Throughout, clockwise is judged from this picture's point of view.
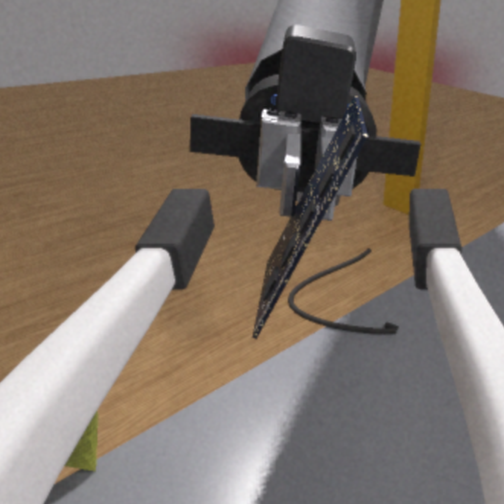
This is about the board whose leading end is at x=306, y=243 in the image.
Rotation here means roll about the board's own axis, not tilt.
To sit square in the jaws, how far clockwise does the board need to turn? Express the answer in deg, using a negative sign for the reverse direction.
-20
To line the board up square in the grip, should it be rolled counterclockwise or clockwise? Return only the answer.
Counterclockwise
